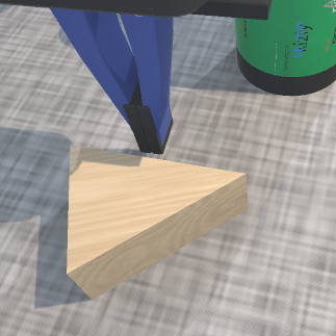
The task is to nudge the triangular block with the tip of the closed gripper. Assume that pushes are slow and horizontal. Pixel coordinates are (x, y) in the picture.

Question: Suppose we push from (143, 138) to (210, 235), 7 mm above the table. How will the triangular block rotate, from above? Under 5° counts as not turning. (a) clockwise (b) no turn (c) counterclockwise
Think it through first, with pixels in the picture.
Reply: In the picture, it goes mostly down.
The center of mass is at (137, 211). Projected to the push's height, it's at (141, 220).
The push's line passes right of the center of mass.
Pushing down, right of the center of mass, turns it clockwise.
Answer: a
